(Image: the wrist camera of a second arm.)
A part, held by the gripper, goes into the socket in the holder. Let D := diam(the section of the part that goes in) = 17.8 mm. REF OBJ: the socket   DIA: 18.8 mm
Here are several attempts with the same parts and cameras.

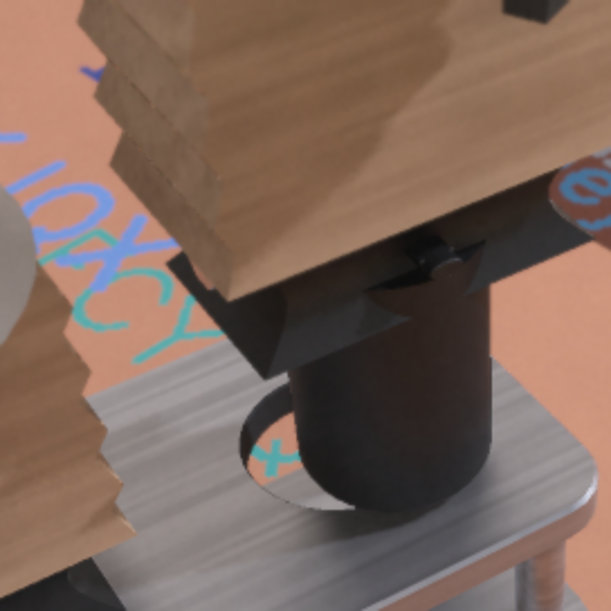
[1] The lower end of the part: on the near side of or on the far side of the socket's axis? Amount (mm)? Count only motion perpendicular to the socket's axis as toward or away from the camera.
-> Near side, 3.5 mm

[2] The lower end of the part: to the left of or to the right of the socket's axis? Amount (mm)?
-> Right, 4.9 mm

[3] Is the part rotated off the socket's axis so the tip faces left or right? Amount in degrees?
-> Left, 1°

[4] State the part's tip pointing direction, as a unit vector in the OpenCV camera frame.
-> [0.03, 0.63, 0.78]

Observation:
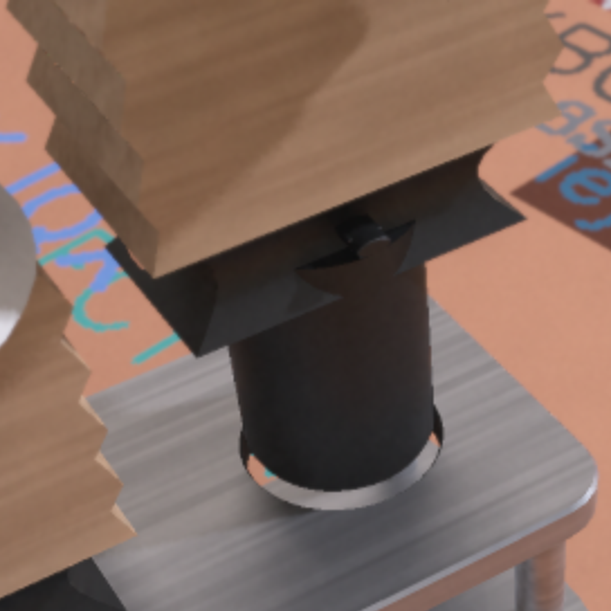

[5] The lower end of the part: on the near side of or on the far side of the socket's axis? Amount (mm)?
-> 0.0 mm

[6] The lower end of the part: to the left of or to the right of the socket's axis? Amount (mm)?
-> 0.0 mm

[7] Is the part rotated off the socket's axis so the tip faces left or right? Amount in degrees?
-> 0°

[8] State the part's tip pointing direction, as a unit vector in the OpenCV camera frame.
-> [0.04, 0.63, 0.78]

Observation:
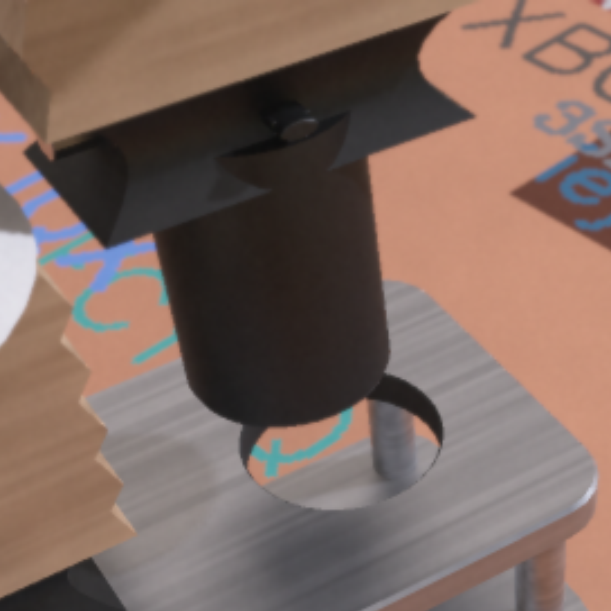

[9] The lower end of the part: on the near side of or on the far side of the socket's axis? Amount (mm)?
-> Near side, 3.0 mm

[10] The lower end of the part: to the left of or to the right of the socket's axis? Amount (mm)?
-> Left, 3.8 mm

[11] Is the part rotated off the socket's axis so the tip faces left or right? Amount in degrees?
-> Right, 1°

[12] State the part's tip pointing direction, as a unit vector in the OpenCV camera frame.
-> [0.07, 0.69, 0.72]

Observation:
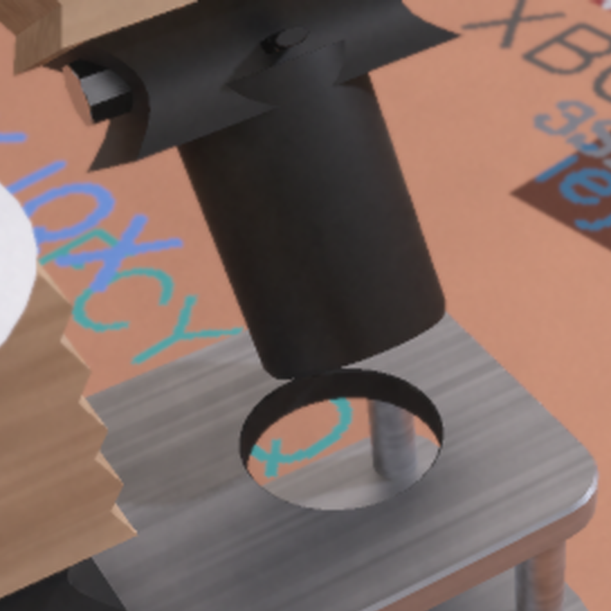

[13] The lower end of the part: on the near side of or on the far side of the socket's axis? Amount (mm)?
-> Far side, 3.4 mm

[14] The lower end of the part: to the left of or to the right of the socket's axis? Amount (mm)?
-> Right, 2.5 mm

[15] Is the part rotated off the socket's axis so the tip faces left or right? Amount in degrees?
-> Right, 14°

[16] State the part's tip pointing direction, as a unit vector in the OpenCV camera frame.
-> [0.32, 0.87, 0.38]
